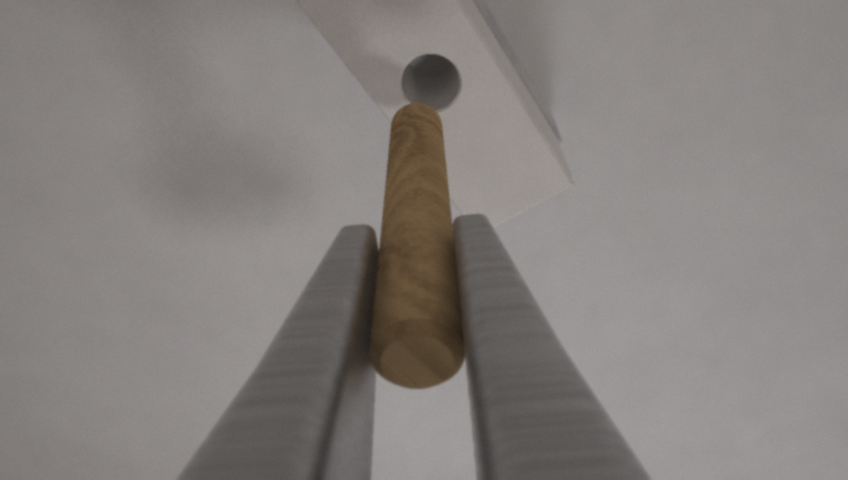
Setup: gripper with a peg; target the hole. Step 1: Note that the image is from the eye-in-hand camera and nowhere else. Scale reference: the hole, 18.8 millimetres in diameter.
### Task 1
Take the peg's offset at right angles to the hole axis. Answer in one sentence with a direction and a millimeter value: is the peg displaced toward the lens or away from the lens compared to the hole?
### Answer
It is displaced 3.7 mm away from the lens.

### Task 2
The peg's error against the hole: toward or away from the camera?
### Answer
Away

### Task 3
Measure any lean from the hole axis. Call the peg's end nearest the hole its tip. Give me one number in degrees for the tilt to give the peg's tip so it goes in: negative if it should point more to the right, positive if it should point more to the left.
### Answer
-2°

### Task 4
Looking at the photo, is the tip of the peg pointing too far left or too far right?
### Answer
It's pointing too far left.

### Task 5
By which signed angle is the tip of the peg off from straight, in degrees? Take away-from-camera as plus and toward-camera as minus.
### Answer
+3°

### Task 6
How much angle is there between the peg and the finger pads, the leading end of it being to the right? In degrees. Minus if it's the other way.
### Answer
0
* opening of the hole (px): (430, 83)
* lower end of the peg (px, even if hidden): (416, 125)
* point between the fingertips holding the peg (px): (415, 244)
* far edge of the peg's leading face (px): (415, 143)
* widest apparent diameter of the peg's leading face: 38 px
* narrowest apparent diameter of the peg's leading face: 36 px
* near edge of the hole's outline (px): (432, 54)
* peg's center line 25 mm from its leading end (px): (416, 162)
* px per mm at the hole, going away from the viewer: 3.0
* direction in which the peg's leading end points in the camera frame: [0.00, -0.55, 0.84]
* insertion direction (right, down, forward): [0.03, -0.58, 0.81]

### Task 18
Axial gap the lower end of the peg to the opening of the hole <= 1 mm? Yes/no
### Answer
no
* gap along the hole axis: 24.0 mm
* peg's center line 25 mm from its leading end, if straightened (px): (413, 166)
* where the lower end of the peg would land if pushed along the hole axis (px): (419, 94)
